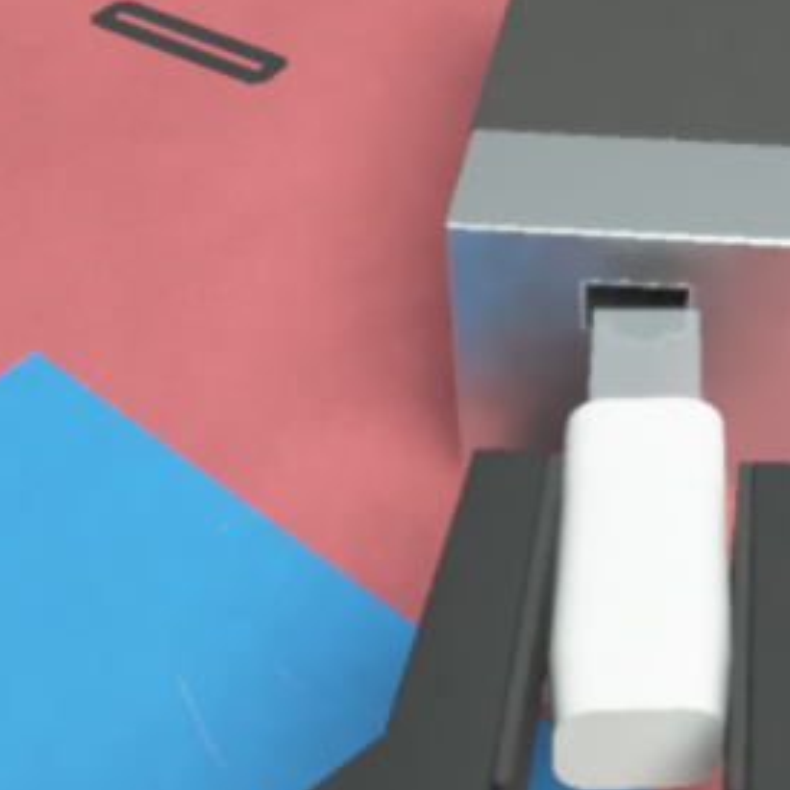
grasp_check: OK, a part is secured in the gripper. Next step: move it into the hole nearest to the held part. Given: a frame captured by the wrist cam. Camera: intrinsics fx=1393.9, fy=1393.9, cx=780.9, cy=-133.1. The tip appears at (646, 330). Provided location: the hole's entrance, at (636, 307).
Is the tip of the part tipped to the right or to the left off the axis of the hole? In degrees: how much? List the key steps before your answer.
Tip at (646, 330)
30 mm back along its center line: (641, 569)
If it were straight, that would be at (619, 578)
The difference has a component of 21.5 px to the right
At about 10.7 px/mm, that's 21.5 / 10.7 = 2.0 mm
Its tail end leans asin(2.0 / 30) = 4° that way, so its tip points to the left
Final answer: Left, 4°

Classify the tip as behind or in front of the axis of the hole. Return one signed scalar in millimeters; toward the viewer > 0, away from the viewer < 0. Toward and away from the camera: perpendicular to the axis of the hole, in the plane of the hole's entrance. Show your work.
Tip at (646, 330), hole at (636, 307)
Gap along the axis ≈ 5.9 mm
Pushed straight in, it lands at (650, 291)
Its miss has a component of 17.3 px toward the viewer
Scale that way ≈ 6.21 px/mm
Offset = 17.3 / 6.21 = 2.8 mm
Final answer: +2.8

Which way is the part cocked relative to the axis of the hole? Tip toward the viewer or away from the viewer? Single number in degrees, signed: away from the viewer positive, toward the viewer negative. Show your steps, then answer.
If it were straight, the part would be seen about 47° from end-on
It's seen about 45° from end-on
Its tail end leans 47 - 45 = 2° toward the viewer, so its tip points away from the viewer
Final answer: +2

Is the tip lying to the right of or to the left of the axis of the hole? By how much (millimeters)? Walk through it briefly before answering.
Tip at (646, 330), hole at (636, 307)
Gap along the axis ≈ 5.9 mm
Pushed straight in, it lands at (650, 291)
Its miss has a component of 12.3 px to the right
Scale that way ≈ 8.58 px/mm
Offset = 12.3 / 8.58 = 1.4 mm
Final answer: Right, 1.4 mm

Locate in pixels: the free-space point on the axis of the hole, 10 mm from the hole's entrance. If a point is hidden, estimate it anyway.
(628, 375)
